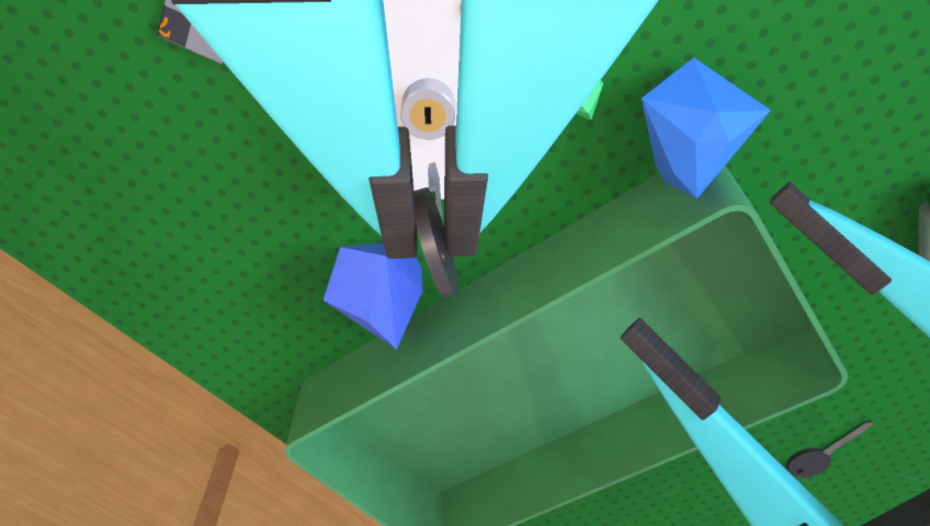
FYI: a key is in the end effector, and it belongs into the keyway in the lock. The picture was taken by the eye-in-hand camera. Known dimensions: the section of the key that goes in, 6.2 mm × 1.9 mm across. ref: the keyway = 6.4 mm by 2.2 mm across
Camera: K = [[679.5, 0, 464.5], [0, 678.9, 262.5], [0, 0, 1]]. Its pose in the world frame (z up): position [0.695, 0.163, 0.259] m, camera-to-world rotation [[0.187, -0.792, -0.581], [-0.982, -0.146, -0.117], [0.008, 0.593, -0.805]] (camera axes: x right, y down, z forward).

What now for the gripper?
Tilt the key's tail end 2° left and 6° farther from the camera, pivoting on its tip. Twist it 16° clockwise, as seen from its tail end. Move the key 2.7 mm left and 4.5 mm farther from the camera. Then guide it straight in.

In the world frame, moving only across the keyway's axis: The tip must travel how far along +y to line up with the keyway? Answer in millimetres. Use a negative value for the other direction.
2.3

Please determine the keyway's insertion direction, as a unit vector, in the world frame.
[0.00, 0.00, -1.00]

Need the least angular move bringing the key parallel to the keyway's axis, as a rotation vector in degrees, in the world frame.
[-2, -6, 0]

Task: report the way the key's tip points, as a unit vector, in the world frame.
[-0.11, 0.03, -0.99]

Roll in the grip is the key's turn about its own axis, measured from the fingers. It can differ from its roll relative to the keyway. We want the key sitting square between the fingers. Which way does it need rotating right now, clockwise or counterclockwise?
It needs rotating clockwise, by 16°.

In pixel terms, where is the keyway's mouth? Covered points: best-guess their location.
(427, 115)

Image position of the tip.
(432, 165)

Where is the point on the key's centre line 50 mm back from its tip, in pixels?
(436, 252)

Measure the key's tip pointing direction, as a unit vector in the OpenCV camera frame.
[-0.06, -0.50, 0.86]

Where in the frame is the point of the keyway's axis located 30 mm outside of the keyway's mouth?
(424, 157)

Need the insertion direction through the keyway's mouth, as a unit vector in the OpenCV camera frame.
[-0.01, -0.59, 0.81]

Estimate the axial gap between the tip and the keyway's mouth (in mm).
43.3 mm

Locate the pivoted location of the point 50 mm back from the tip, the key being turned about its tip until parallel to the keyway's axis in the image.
(426, 272)

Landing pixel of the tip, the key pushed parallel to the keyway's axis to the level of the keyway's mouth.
(436, 103)
